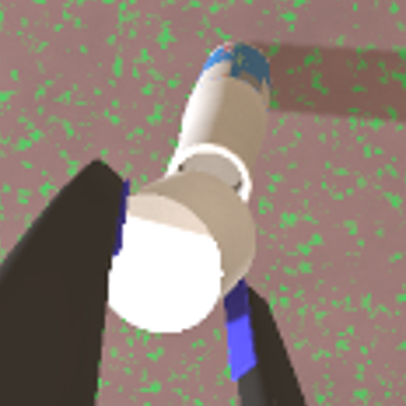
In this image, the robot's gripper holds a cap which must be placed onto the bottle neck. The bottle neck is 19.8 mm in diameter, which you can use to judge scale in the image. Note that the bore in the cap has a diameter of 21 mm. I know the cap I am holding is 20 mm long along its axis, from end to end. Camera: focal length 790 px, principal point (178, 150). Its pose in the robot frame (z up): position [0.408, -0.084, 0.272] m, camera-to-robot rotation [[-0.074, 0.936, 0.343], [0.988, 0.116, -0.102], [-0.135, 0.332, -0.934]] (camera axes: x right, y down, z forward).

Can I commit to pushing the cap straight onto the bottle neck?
Not yet. Tilt the cap's rear end 17° to the right and 3° further from the camera, pivoting on its leading end. Shift the cap 0.0005 m nearer to the camera. Then slide it straight on.

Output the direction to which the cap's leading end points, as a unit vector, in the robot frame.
[0.10, 0.28, -0.96]

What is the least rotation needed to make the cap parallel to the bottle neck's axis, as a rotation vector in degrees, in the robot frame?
[-16, 6, 0]
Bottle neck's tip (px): (208, 184)
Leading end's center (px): (195, 232)
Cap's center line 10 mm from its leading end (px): (175, 247)
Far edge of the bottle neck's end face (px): (198, 222)
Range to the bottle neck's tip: 18.2 cm
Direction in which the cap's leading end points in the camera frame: [0.39, -0.19, 0.90]
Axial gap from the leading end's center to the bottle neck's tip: 0.0245 m
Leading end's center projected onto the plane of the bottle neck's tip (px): (207, 186)
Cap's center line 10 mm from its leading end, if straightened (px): (189, 255)
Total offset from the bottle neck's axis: 0.0005 m
